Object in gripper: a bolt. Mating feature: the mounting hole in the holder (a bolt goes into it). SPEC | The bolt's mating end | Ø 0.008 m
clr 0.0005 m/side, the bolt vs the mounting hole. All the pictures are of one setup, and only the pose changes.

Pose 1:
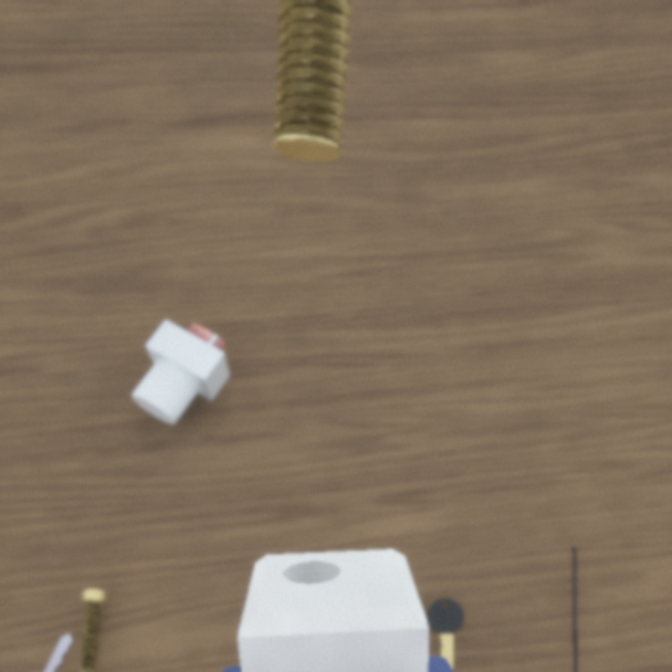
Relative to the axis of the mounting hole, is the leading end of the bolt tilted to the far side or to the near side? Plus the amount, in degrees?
Near side, 3.9 degrees

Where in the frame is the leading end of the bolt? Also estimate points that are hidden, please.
[307, 151]

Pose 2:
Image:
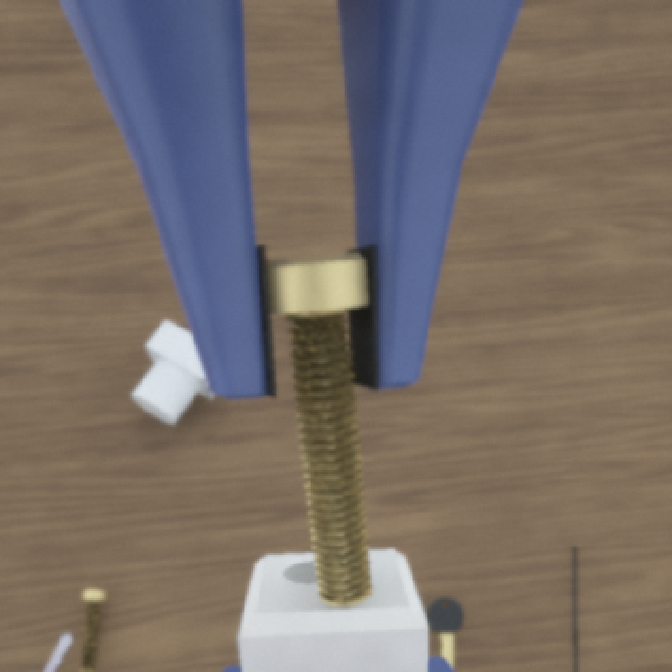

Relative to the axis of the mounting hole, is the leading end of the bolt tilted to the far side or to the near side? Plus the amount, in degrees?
Far side, 1.4 degrees

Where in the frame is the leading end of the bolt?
[345, 594]

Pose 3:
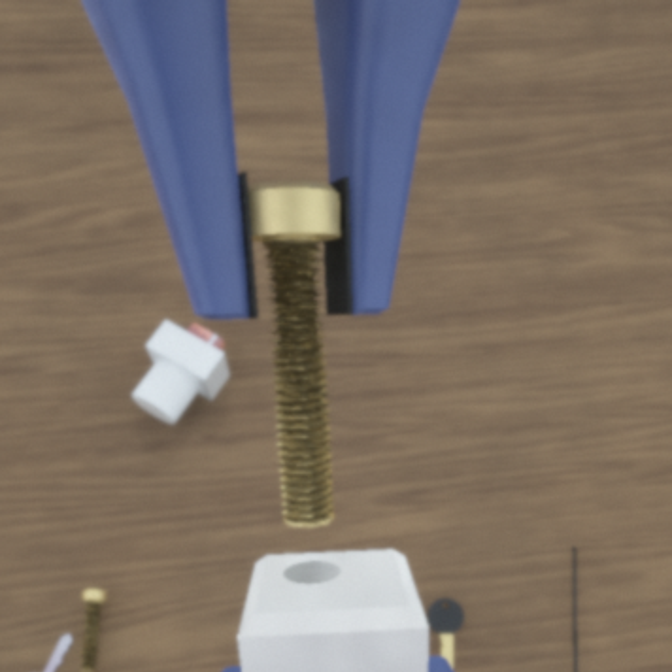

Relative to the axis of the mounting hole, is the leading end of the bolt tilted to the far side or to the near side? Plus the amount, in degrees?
0.0 degrees

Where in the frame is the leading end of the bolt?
[308, 519]

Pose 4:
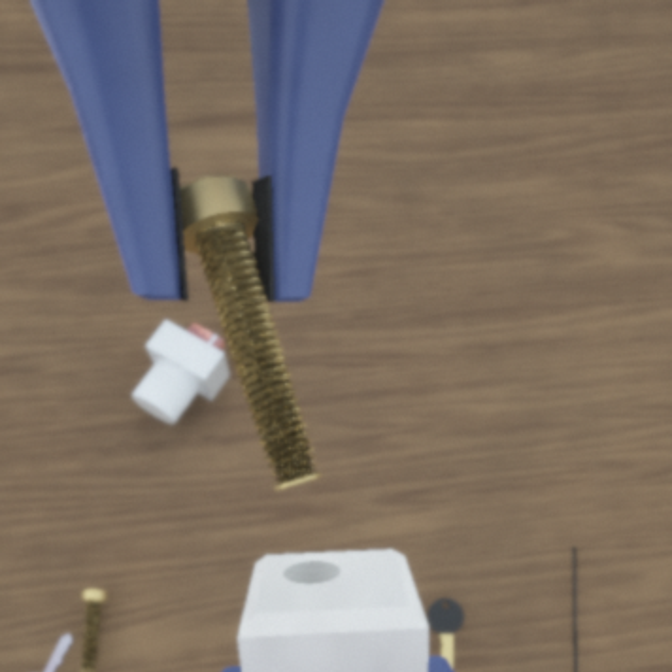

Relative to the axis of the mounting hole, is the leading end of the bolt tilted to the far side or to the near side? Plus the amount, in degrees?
Near side, 16.3 degrees

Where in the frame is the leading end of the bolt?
[298, 483]

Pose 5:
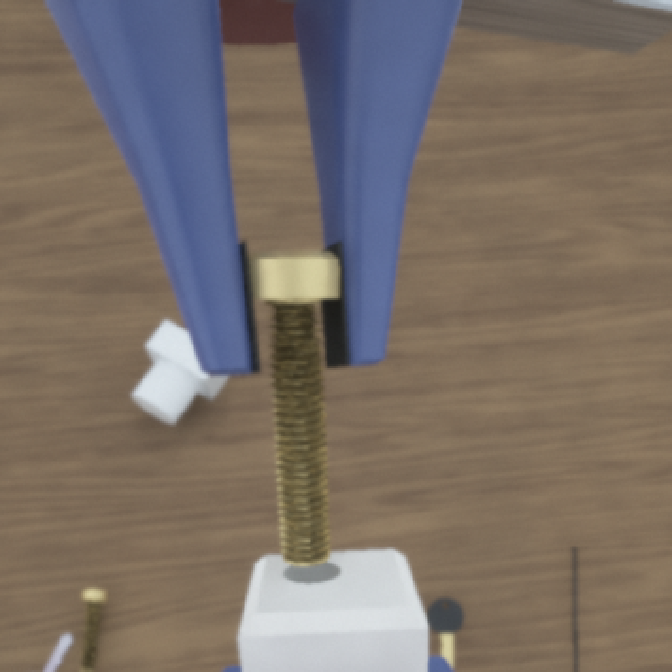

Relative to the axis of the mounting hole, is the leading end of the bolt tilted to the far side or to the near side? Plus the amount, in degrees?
Far side, 0.5 degrees

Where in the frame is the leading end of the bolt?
[306, 557]

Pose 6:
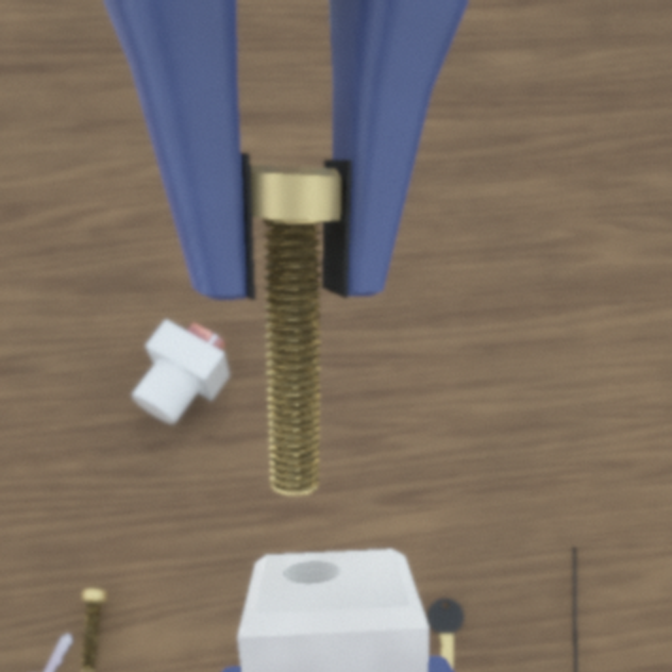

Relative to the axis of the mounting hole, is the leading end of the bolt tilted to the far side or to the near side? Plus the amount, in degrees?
Far side, 9.4 degrees

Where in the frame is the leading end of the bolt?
[294, 485]

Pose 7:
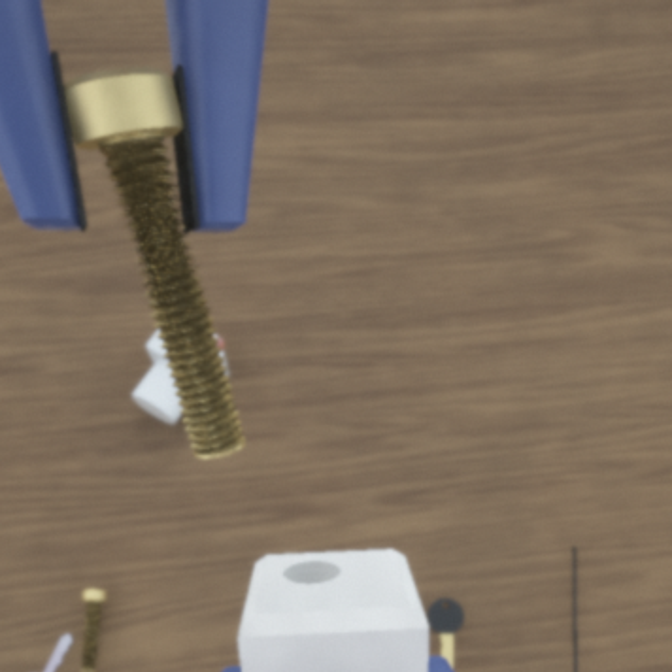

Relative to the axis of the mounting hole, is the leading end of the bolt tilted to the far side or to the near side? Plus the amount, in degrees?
Far side, 6.2 degrees

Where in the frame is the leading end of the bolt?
[220, 449]
